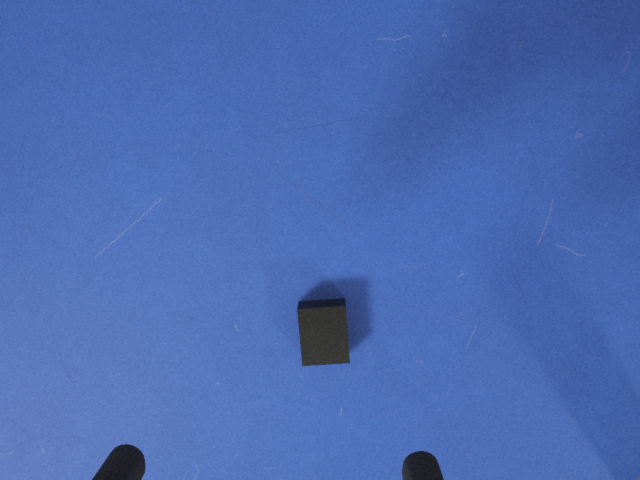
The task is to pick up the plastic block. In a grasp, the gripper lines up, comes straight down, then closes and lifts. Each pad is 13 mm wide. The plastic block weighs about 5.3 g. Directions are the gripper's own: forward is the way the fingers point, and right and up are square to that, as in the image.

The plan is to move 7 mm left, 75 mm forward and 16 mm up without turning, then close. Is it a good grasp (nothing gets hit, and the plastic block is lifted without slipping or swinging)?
Yes.
